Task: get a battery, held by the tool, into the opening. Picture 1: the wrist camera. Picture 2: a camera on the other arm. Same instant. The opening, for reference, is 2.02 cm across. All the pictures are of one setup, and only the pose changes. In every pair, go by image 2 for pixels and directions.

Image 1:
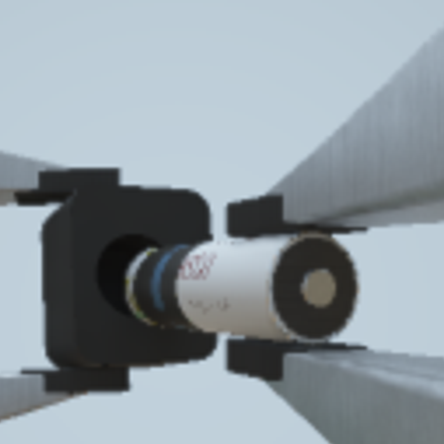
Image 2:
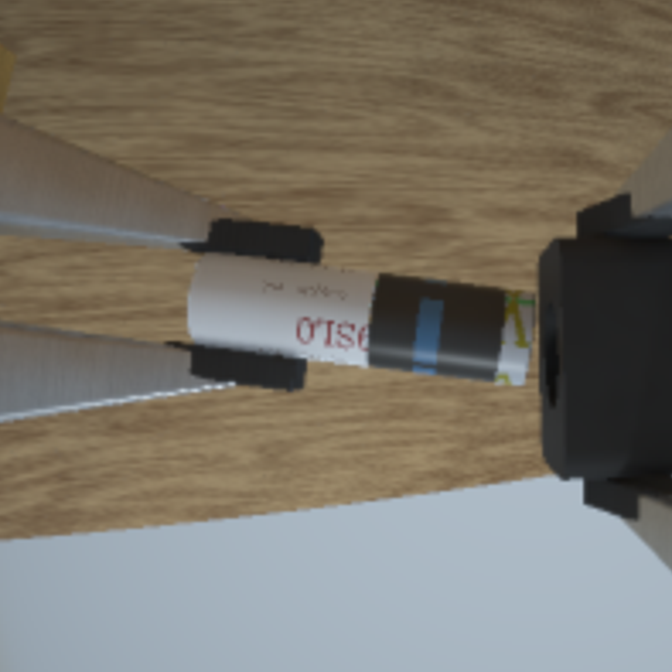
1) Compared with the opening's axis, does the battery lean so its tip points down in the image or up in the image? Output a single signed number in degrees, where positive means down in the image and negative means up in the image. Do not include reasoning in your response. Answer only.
9

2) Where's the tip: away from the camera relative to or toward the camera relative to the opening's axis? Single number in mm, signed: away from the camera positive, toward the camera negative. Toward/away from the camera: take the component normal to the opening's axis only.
4.7

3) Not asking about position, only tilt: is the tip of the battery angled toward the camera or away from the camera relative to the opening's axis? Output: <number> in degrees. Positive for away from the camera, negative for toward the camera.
0

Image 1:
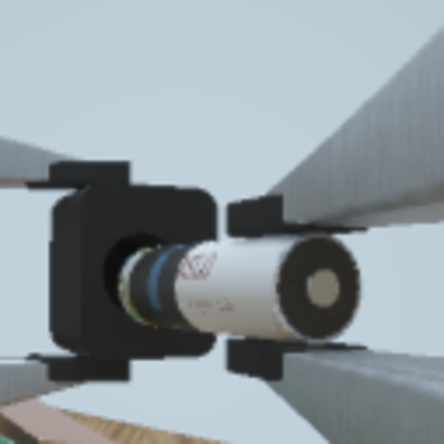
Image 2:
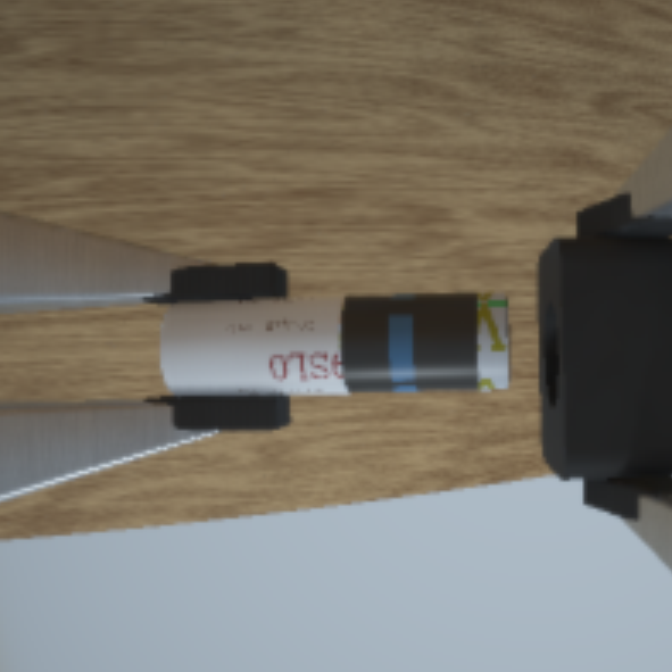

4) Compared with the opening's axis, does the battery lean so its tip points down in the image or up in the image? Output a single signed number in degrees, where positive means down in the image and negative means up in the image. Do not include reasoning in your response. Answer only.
0

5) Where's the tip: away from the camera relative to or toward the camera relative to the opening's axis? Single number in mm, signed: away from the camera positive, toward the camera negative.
0.3

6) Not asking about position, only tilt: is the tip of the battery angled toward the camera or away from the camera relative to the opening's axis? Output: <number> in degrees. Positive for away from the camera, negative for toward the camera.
-2

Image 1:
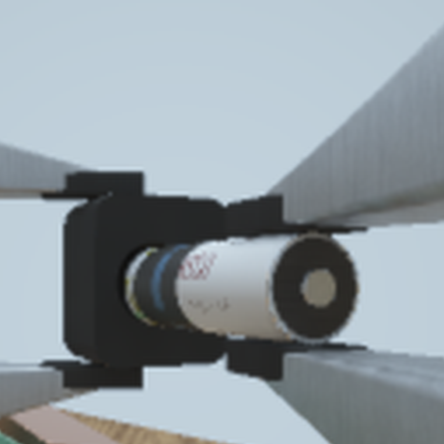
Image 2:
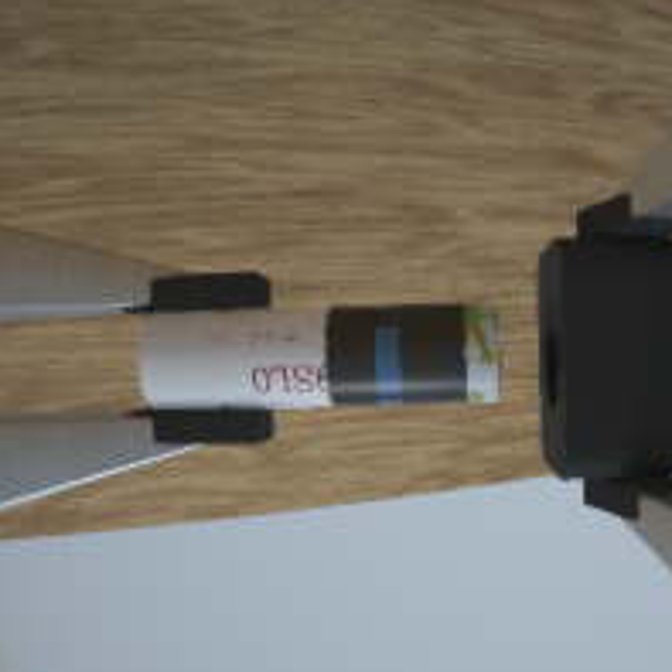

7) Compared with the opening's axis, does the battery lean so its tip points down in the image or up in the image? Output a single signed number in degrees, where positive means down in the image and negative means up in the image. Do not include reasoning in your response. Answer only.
0

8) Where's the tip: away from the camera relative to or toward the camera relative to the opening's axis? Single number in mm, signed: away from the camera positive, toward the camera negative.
-2.7

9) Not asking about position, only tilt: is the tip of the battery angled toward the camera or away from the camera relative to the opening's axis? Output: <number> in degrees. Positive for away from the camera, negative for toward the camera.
0

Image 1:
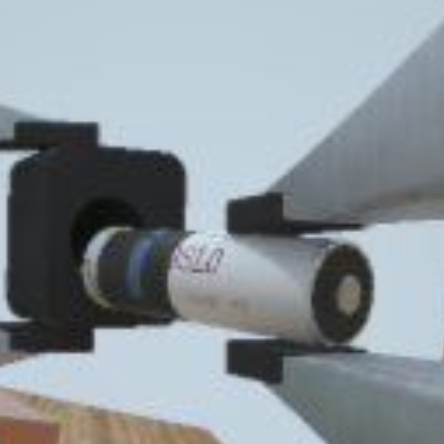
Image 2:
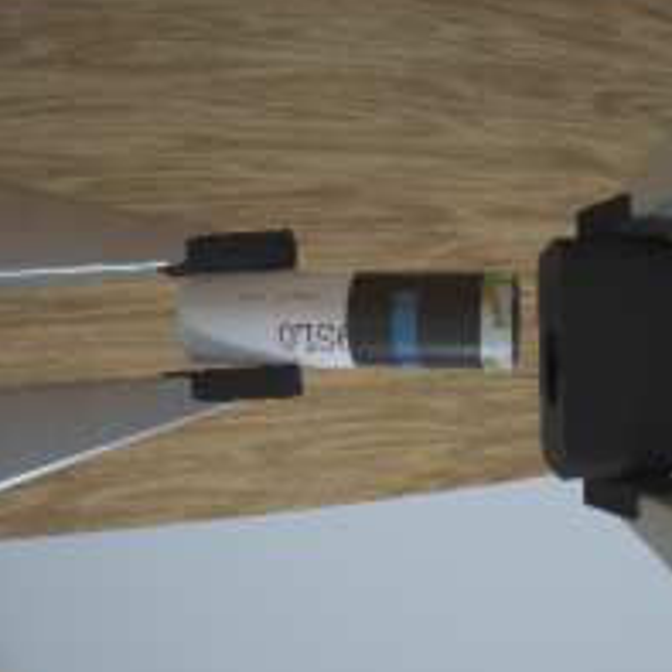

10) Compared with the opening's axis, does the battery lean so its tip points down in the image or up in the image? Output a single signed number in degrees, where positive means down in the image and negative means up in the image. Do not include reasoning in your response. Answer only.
2

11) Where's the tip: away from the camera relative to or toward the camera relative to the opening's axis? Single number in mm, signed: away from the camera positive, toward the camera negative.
-1.3

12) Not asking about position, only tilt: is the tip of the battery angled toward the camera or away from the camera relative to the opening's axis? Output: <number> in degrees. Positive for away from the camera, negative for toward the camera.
-9
